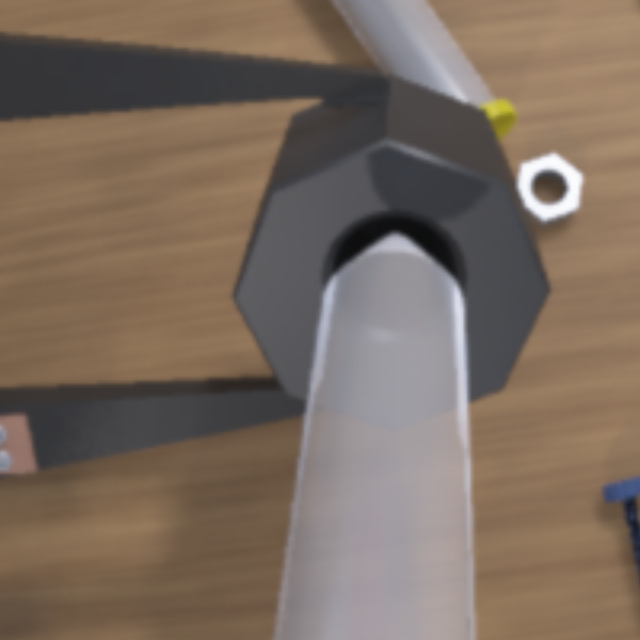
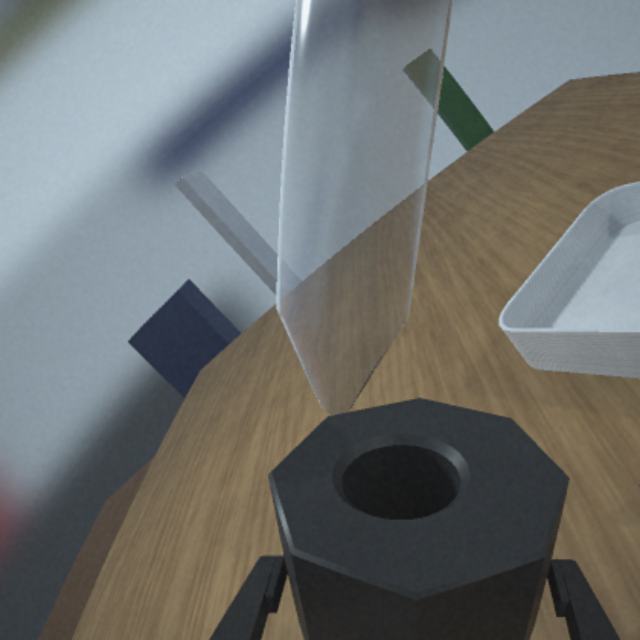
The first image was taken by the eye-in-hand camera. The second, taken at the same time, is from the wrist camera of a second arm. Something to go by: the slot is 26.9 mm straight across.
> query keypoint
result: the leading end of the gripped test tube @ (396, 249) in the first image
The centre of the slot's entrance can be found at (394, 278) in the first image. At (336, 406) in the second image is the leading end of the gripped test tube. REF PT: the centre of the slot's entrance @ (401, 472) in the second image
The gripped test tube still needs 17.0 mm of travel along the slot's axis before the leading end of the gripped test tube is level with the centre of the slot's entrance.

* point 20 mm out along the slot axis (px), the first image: (394, 318)
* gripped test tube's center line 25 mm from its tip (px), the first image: (392, 319)
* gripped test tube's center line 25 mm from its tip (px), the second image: (343, 296)
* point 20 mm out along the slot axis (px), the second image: (400, 396)
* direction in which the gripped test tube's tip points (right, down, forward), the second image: [-0.12, 0.85, 0.52]
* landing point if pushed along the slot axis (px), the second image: (341, 469)
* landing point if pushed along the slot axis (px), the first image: (395, 218)

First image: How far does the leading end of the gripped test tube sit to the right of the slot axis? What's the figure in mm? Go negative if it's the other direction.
0.3

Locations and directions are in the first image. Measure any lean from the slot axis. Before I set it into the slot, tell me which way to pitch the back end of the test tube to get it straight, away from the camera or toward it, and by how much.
Toward the camera by 7°

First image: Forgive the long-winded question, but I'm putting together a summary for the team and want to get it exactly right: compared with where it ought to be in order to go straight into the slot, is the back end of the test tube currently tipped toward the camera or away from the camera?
Away

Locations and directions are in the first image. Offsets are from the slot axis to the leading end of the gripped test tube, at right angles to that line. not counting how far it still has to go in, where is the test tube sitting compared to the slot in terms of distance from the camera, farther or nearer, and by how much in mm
nearer, 13.6 mm

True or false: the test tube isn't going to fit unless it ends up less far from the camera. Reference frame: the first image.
False

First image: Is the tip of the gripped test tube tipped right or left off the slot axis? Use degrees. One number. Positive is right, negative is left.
2

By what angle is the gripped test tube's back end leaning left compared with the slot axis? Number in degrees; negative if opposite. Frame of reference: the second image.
-7
